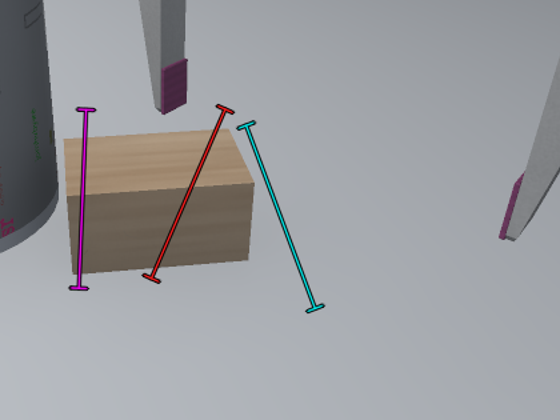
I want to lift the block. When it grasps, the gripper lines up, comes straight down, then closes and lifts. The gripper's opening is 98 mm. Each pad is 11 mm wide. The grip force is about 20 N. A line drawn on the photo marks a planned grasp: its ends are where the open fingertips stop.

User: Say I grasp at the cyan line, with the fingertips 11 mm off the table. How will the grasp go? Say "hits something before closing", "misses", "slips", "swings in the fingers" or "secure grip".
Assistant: misses
